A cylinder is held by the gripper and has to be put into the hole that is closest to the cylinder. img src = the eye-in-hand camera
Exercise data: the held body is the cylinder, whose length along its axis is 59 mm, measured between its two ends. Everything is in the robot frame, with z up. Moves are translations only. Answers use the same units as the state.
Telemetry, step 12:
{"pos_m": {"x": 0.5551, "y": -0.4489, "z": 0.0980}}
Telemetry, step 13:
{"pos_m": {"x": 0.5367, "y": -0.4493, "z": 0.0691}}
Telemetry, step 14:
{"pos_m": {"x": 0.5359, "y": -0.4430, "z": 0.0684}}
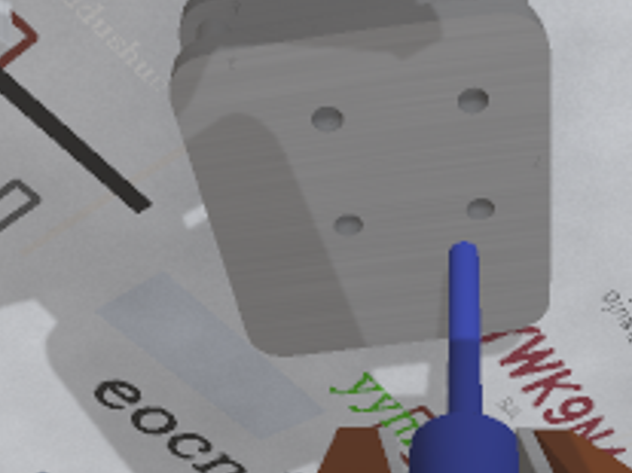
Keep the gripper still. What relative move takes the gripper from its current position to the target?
{"x": 0.0000, "y": 0.0000, "z": 0.0000}
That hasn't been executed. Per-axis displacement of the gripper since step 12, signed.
{"x": -0.0192, "y": 0.0059, "z": -0.0296}
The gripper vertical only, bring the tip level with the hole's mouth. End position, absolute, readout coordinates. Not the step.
{"x": 0.5359, "y": -0.4430, "z": 0.0578}
